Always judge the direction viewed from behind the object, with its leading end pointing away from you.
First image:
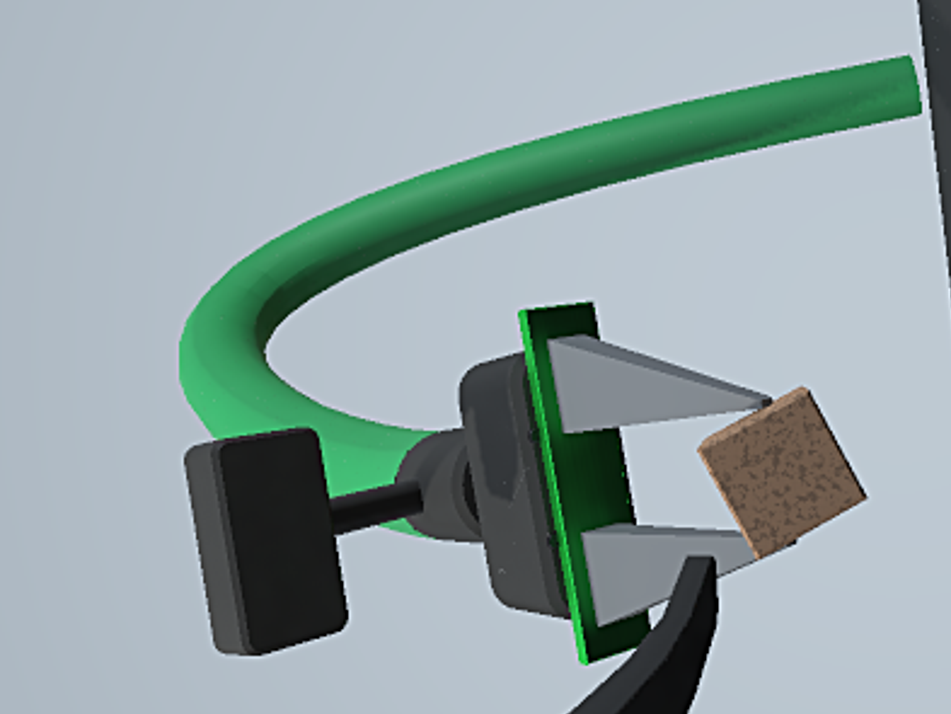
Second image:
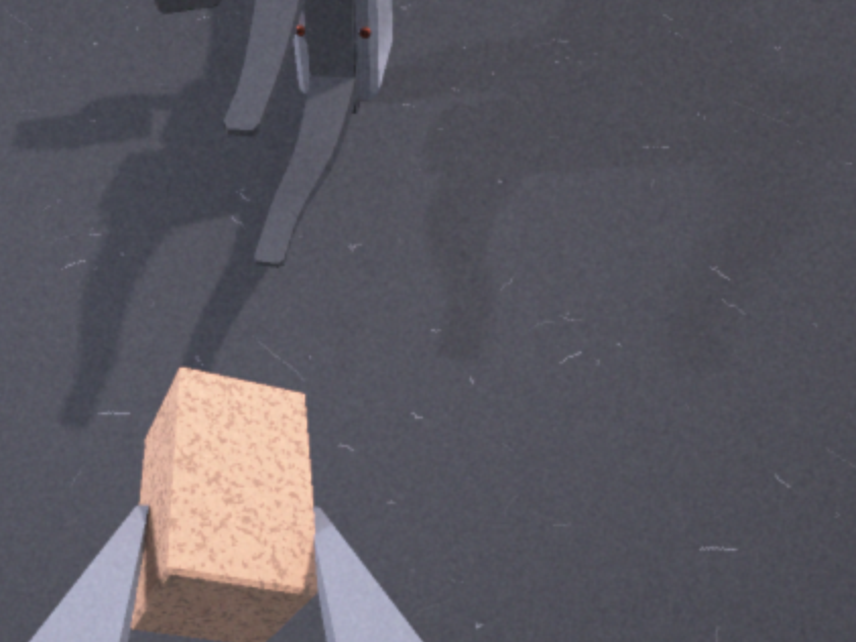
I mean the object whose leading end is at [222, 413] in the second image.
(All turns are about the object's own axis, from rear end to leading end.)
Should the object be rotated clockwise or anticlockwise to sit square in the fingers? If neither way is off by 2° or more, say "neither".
anticlockwise

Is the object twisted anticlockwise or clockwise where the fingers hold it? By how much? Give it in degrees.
18.5° clockwise
